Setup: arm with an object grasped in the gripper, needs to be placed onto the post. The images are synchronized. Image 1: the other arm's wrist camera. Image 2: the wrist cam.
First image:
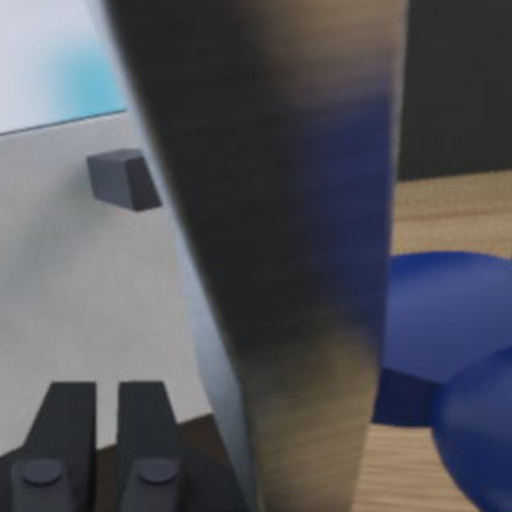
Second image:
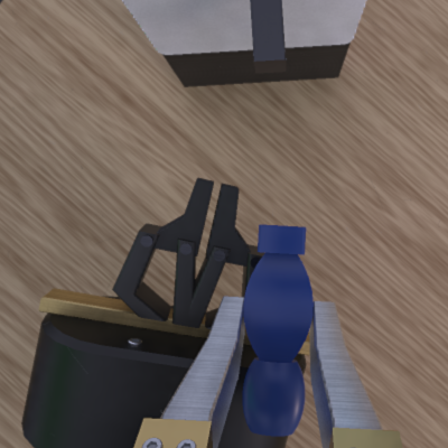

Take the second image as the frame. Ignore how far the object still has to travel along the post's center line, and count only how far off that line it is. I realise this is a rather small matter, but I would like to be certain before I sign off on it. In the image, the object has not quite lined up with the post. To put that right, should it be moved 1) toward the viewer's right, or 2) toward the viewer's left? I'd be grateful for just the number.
2

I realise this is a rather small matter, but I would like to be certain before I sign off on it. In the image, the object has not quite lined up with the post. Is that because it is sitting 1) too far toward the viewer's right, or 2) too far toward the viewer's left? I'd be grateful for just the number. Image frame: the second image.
1

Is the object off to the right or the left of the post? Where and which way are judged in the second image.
It's off to the right.

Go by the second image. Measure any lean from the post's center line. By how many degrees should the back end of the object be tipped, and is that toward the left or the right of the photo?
7°, toward the right.

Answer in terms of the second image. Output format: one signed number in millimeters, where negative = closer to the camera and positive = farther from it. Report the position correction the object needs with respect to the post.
-9.7
